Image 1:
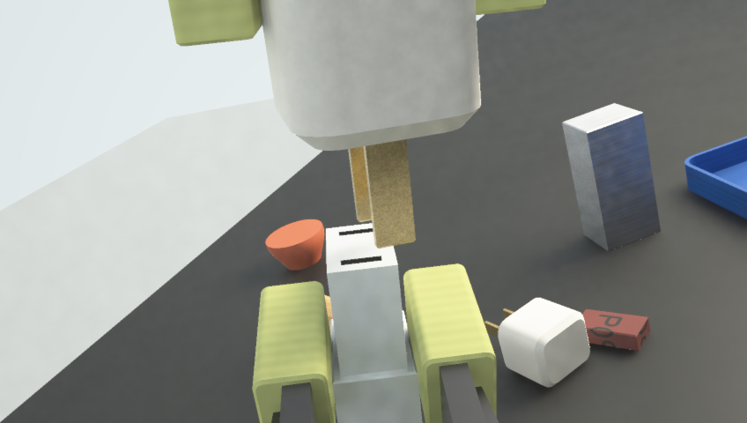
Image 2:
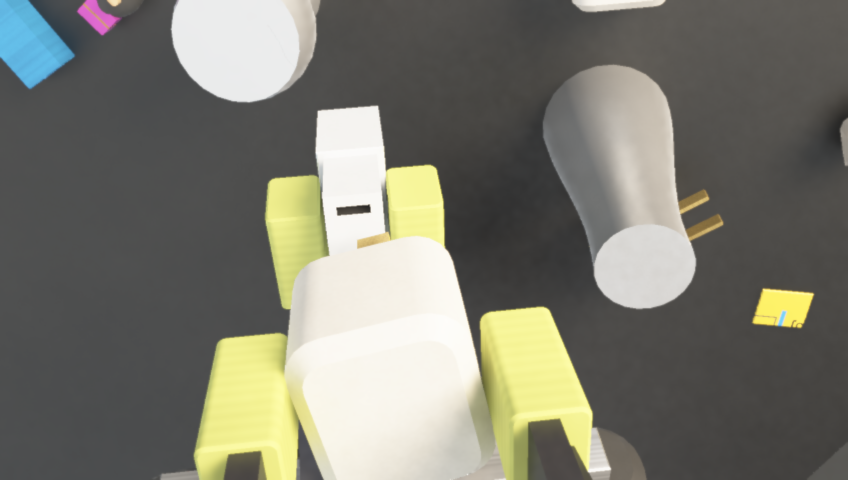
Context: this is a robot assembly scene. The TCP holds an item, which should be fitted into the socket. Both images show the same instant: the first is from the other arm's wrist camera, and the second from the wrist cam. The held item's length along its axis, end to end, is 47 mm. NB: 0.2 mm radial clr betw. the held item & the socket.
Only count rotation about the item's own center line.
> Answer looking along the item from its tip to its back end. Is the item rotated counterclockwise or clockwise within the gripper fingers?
Clockwise
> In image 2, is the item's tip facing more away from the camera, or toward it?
Away
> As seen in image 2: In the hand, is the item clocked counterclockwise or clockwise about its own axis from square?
Counterclockwise
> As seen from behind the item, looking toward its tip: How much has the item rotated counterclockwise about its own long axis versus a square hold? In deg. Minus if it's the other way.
10
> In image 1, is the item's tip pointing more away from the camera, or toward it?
Away
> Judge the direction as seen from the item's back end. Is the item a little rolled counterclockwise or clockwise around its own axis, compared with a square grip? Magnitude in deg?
Counterclockwise, 10°
